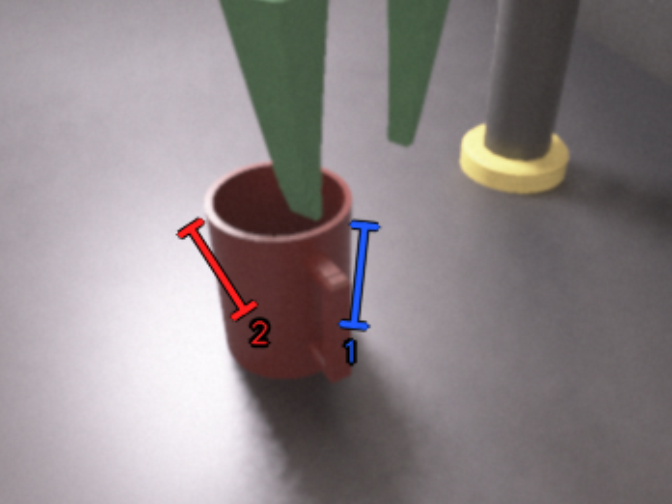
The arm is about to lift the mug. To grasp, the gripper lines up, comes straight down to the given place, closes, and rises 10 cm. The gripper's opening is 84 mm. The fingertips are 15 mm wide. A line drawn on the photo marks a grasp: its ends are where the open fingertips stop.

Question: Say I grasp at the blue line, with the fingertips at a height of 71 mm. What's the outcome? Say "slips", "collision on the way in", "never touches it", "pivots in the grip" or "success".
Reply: slips
